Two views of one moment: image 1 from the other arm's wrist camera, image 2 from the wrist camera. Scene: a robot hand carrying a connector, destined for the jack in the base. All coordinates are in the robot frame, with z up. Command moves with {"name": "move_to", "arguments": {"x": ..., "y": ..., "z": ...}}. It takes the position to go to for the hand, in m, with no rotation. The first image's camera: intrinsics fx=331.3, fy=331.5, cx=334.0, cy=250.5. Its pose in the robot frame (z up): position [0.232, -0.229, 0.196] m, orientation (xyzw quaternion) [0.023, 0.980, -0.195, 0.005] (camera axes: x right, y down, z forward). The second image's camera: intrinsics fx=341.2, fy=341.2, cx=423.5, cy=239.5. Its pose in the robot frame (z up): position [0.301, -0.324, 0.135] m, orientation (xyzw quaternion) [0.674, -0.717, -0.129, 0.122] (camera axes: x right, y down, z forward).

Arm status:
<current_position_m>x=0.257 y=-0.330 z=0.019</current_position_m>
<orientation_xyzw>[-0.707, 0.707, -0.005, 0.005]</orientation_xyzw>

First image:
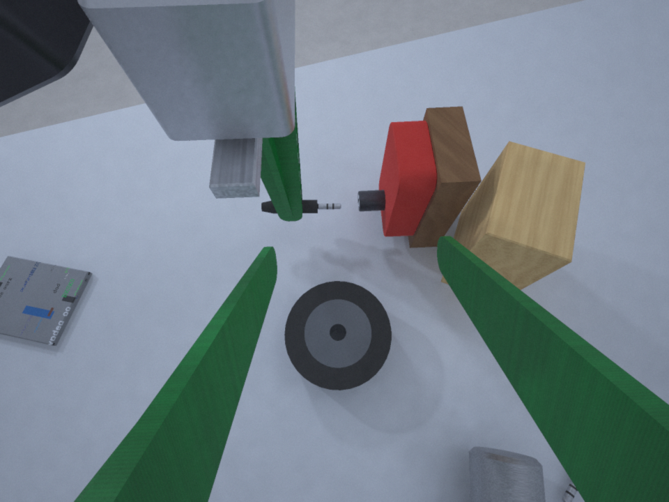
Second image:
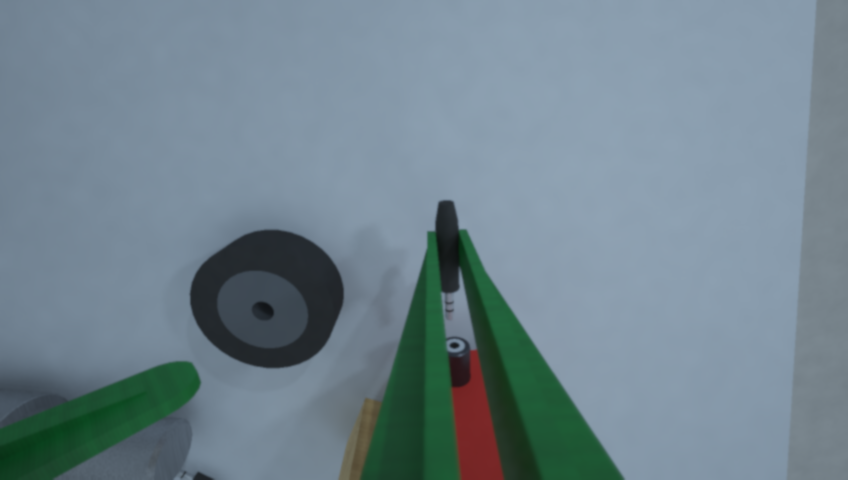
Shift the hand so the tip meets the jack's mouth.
{"name": "move_to", "arguments": {"x": 0.246, "y": -0.331, "z": 0.022}}
